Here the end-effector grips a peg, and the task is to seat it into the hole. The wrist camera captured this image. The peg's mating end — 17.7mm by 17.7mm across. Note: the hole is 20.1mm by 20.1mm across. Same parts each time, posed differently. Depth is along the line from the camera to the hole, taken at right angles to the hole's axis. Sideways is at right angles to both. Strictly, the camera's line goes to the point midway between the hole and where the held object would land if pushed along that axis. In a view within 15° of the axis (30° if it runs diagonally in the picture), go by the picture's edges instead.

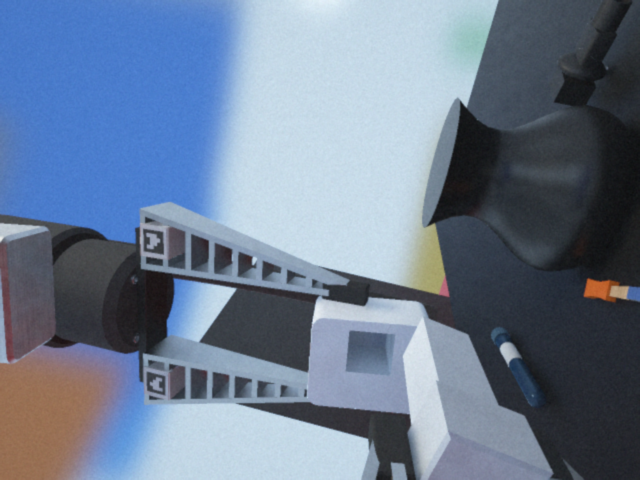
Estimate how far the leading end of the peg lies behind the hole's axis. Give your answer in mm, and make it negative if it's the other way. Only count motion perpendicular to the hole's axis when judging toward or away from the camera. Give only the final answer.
-13.0

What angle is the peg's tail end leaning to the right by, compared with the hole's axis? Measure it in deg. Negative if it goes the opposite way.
-3

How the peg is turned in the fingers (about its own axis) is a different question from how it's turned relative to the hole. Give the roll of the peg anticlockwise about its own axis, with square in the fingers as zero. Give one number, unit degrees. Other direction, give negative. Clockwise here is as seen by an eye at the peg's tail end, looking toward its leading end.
-17

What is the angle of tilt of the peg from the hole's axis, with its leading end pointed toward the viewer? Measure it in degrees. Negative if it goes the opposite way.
+1

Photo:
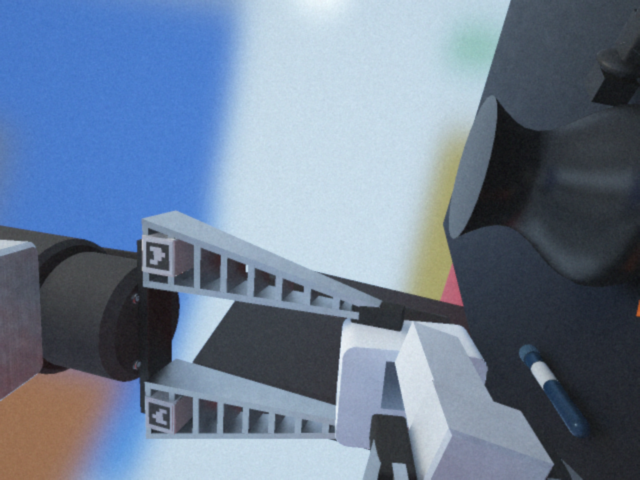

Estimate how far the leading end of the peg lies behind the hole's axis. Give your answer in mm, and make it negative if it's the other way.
-13.9

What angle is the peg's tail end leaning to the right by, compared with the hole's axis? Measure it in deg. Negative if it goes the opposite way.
0

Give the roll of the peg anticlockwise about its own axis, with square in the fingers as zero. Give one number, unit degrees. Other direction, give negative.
-15

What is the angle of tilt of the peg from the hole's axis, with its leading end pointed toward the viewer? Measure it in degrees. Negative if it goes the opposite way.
0

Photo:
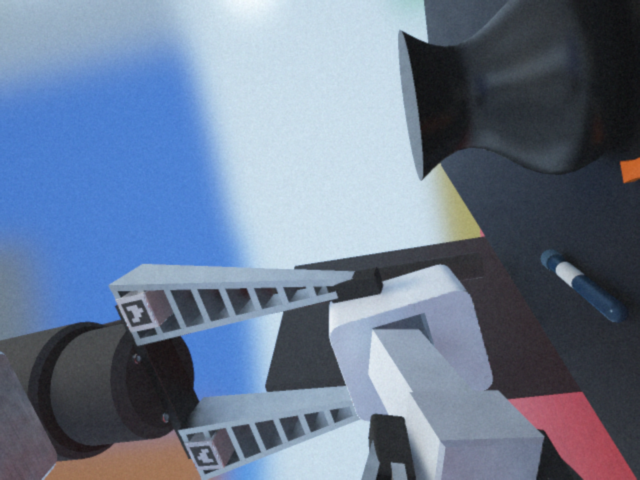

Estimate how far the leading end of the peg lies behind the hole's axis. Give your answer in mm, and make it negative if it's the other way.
+0.1

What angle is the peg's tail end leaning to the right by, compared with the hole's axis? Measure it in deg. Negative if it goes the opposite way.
+10

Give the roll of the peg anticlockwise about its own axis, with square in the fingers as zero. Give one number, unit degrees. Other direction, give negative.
0

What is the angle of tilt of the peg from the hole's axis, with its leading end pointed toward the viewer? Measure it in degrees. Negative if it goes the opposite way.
0

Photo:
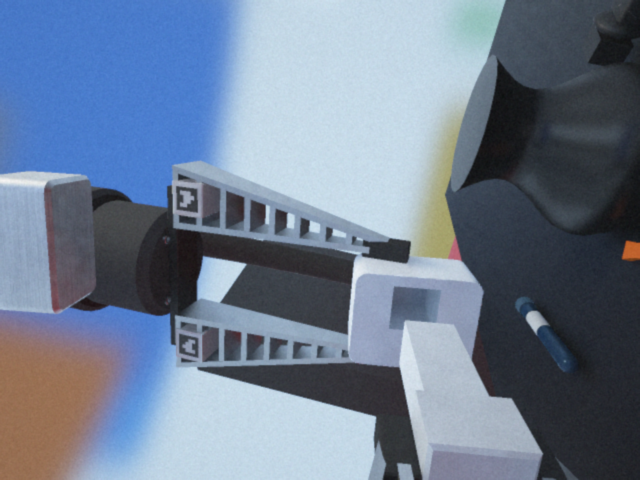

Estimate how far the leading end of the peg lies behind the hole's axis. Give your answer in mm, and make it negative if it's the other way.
0.0

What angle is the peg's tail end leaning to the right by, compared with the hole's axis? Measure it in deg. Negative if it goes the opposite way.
0

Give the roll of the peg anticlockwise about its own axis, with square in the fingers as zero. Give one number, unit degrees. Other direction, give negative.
0

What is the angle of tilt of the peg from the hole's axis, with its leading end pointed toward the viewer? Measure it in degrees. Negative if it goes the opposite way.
0

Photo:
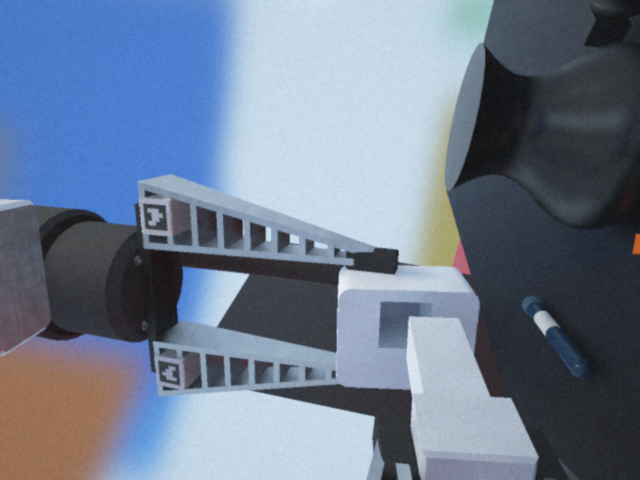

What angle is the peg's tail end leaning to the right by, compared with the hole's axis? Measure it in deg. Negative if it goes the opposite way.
-3

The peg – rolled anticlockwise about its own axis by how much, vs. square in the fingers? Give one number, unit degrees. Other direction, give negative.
+4

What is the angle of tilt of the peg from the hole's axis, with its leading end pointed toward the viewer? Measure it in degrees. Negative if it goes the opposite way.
+2

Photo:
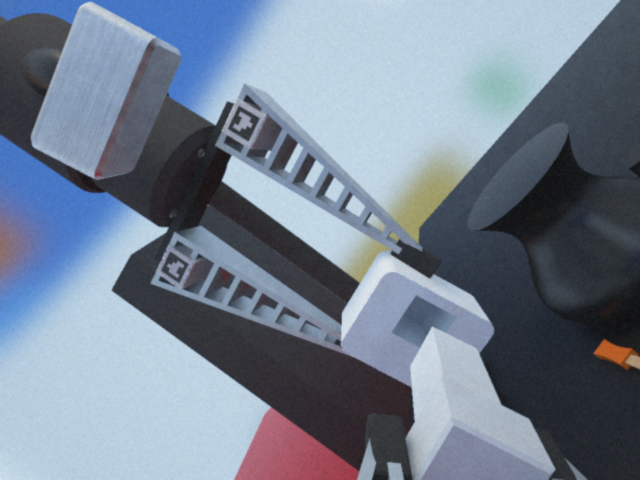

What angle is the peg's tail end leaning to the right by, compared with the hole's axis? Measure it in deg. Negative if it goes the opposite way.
-3

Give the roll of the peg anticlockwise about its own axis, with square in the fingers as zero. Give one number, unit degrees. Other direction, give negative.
-21

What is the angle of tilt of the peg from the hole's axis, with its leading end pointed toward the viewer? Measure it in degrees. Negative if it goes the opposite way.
-7

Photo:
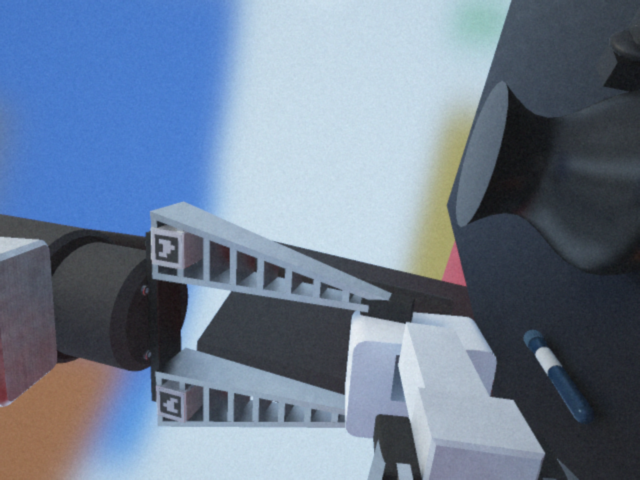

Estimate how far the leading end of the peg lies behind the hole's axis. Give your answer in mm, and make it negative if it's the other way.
-14.7

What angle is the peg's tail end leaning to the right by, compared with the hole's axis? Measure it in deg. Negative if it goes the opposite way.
0

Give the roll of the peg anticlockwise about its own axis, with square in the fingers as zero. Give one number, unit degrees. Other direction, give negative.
-3

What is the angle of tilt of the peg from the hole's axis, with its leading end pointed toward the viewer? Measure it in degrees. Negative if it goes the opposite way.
-1

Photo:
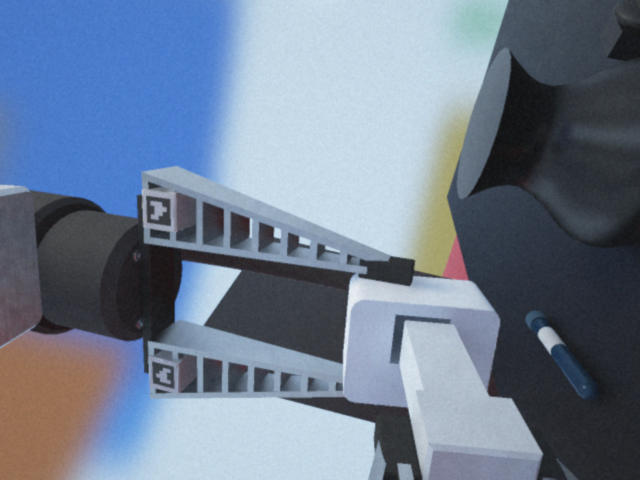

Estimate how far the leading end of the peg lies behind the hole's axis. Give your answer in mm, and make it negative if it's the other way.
+1.3

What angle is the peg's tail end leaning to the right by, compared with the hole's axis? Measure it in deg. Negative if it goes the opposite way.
0

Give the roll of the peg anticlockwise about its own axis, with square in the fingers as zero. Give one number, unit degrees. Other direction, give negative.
0

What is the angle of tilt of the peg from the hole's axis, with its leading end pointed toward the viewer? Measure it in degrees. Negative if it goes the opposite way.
0
